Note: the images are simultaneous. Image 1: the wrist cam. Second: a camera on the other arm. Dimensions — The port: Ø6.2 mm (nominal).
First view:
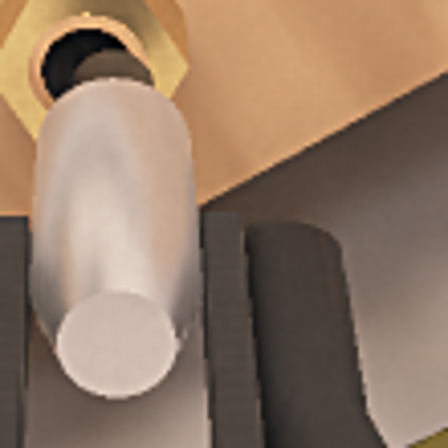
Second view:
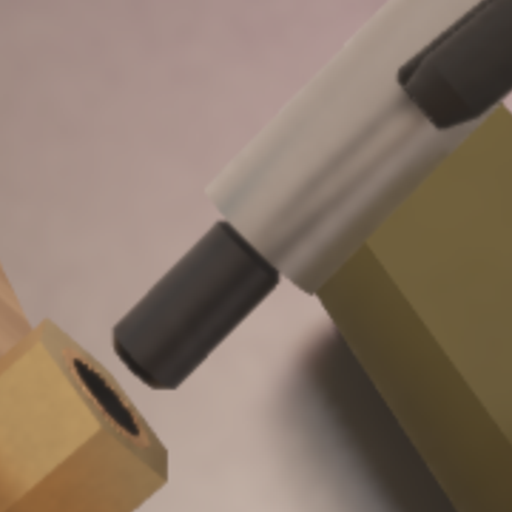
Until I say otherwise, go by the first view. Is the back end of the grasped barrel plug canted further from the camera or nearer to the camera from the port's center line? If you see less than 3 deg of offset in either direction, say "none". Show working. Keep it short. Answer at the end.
Tip at x=112, y=85
30 mm back along its center line: x=115, y=286
If it were straight, that would be at x=115, y=326
The difference has a component of 39.1 px nearer to the camera
At about 15.81 px/mm, that's 39.1 / 15.81 = 2.5 mm
Its back end leans asin(2.5 / 30) = 5° that way, so its tip points further from the camera
Final answer: nearer
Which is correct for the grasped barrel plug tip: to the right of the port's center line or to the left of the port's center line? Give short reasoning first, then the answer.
Tip at x=112, y=85, port at x=88, y=70
Gap along the axis ≈ 2.3 mm
Pushed straight in, it lands at x=112, y=70
Its miss has a component of 24.4 px to the right
Scale that way ≈ 15.19 px/mm
Offset = 24.4 / 15.19 = 1.6 mm
Final answer: right
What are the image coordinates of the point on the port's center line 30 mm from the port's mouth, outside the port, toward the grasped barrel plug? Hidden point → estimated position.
x=86, y=305
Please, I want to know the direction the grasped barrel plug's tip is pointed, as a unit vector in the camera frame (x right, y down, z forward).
[0.04, -0.42, 0.91]
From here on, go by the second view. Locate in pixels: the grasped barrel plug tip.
x=135, y=367
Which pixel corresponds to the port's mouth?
x=105, y=397
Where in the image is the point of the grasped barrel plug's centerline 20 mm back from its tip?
x=359, y=138
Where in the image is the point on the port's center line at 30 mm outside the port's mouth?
x=474, y=78
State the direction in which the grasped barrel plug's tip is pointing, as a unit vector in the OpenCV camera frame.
[-0.70, 0.72, 0.02]
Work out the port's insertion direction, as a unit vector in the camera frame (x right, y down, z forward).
[-0.76, 0.66, 0.01]
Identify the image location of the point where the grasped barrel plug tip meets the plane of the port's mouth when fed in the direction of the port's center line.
x=107, y=391
